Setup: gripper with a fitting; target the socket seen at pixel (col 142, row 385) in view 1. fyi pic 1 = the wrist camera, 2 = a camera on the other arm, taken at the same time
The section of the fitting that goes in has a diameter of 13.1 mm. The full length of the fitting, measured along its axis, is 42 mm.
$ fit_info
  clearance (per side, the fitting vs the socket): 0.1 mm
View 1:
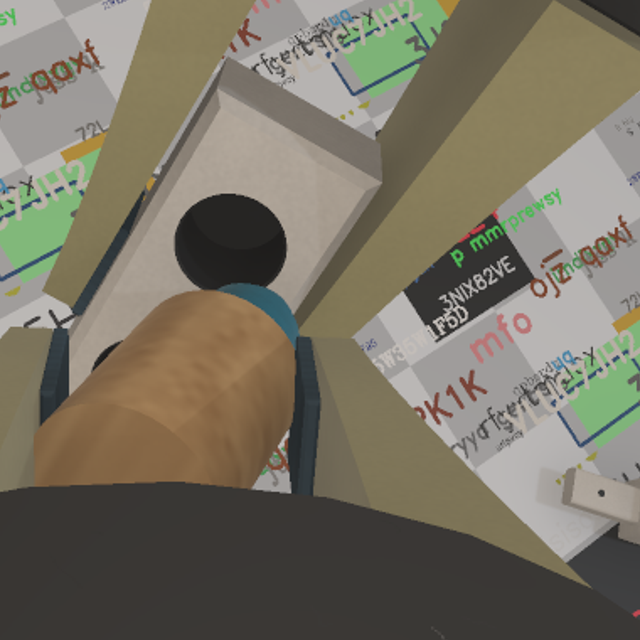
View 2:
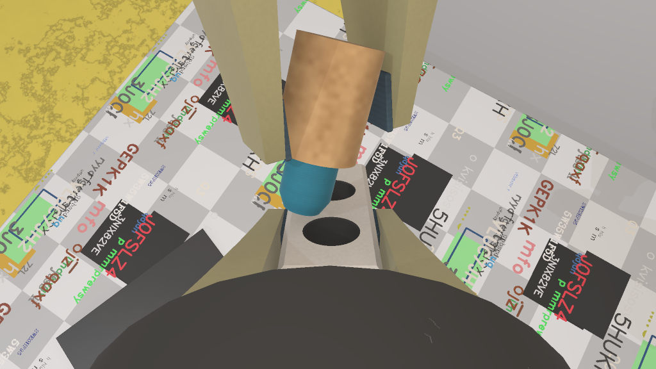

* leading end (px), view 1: x=257, y=320
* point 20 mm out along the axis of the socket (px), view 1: x=117, y=469
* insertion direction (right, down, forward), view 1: [0.12, -0.42, 0.90]
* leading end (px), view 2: x=301, y=208
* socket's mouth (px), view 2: x=331, y=189
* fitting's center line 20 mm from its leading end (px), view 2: x=319, y=132
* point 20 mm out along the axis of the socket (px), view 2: x=331, y=123
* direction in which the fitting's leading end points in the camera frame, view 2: [-0.23, 0.93, 0.30]
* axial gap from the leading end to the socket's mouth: 3 mm
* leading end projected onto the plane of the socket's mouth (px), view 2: x=302, y=219
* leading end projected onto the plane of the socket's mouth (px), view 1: x=259, y=308
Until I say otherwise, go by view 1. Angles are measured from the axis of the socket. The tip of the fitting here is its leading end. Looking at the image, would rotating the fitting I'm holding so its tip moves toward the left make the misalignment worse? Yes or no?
No
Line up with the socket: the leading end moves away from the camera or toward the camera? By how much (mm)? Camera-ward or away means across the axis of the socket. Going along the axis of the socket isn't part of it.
15 mm away
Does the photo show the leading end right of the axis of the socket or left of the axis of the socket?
right
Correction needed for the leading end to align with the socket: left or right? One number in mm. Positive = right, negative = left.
-13
